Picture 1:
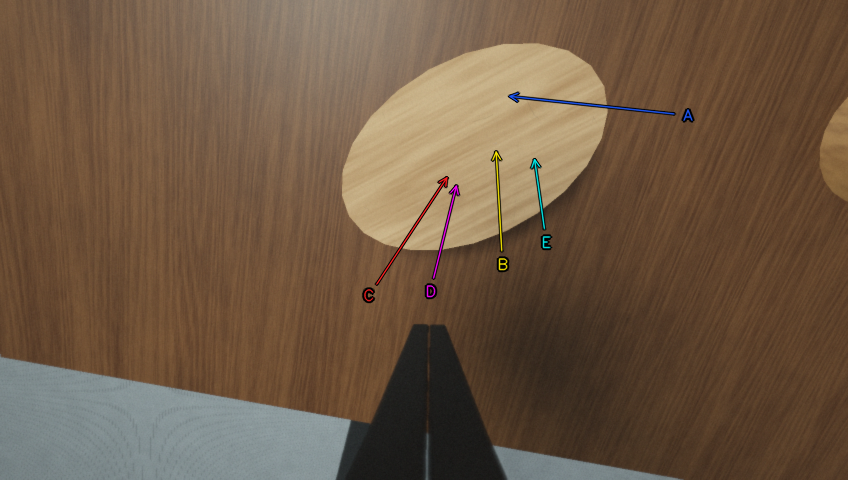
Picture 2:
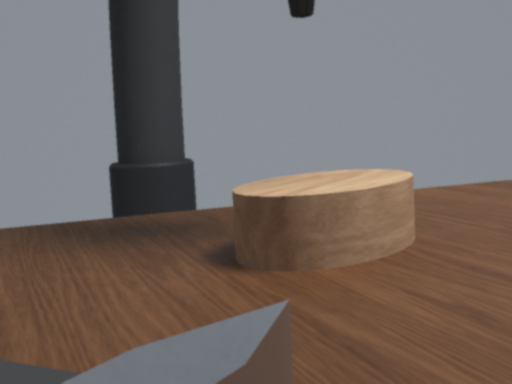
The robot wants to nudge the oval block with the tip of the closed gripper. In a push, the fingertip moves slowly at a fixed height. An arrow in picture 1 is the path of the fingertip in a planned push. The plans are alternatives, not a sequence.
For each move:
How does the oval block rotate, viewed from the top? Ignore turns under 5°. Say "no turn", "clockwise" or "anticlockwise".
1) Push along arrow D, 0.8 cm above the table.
no turn
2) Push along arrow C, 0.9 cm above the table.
no turn
